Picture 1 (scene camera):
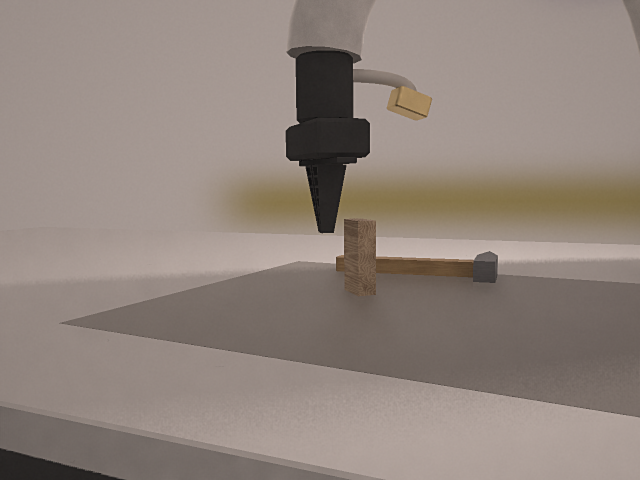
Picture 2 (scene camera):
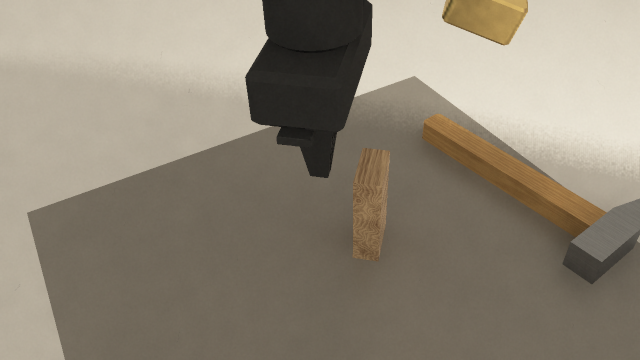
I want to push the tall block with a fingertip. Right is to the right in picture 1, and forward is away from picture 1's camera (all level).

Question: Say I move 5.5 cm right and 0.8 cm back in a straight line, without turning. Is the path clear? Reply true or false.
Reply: false
